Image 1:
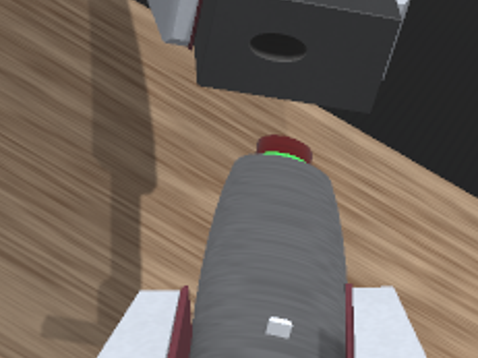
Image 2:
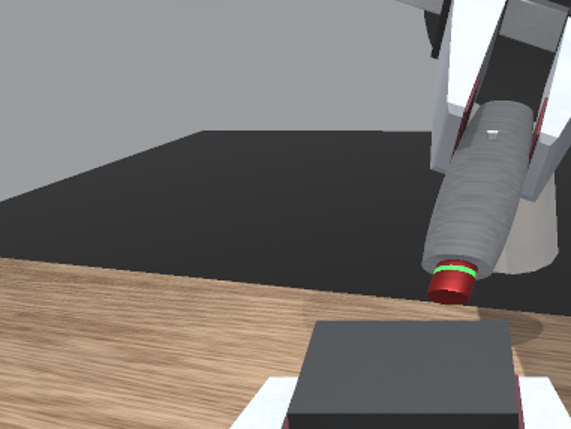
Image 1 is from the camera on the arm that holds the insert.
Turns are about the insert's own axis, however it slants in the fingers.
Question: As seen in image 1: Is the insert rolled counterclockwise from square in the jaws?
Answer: No
